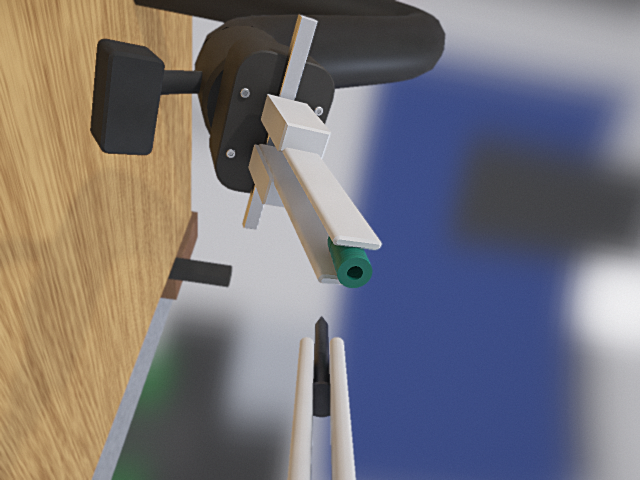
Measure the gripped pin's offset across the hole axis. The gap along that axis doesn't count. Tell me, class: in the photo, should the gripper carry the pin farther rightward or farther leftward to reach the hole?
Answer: It should carry it farther rightward.

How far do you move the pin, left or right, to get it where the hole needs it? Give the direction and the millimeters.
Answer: 14.6 mm right

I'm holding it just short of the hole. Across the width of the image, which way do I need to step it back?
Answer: To the right.

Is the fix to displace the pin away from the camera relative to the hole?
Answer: No

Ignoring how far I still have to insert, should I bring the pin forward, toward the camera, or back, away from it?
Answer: I should bring it forward.

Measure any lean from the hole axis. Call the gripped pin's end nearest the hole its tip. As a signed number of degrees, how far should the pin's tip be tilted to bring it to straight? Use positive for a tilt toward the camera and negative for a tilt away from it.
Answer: +11°

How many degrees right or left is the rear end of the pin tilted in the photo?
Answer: 5° left.

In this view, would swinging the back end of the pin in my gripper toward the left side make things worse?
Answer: Yes
